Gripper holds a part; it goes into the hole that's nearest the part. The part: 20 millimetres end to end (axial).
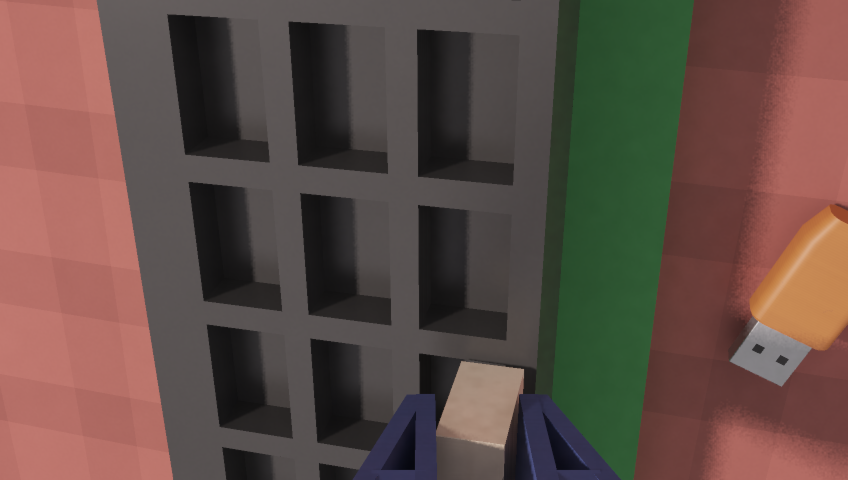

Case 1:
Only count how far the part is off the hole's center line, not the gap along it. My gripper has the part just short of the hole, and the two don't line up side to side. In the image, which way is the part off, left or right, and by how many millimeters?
Right, 5 mm

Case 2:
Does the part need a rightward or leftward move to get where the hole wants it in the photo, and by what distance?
Leftward, 5 mm

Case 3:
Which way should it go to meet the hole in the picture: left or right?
Left

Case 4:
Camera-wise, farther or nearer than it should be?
Nearer
